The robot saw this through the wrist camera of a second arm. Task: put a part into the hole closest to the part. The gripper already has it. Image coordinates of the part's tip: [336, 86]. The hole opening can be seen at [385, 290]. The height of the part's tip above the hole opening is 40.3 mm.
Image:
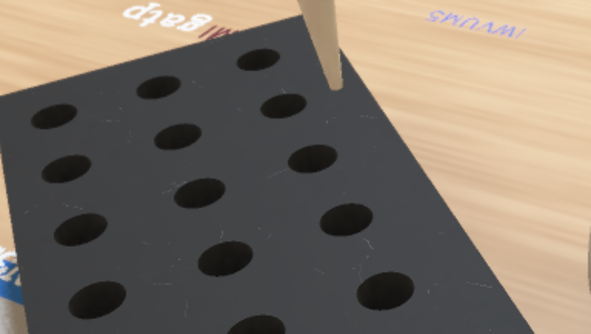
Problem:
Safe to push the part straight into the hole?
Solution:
Yes. It's lined up and straight, so slide it straight in.
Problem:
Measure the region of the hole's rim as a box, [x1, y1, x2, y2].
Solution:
[356, 272, 414, 310]
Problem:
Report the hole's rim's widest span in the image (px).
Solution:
59 px
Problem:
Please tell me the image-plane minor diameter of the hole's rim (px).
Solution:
37 px
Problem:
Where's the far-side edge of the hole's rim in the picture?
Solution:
[381, 272]
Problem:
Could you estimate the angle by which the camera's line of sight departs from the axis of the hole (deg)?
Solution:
50°
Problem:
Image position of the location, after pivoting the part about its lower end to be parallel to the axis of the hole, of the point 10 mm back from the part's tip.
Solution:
[321, 24]
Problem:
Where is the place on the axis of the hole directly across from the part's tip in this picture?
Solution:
[338, 85]
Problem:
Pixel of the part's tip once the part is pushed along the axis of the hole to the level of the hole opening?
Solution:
[383, 291]
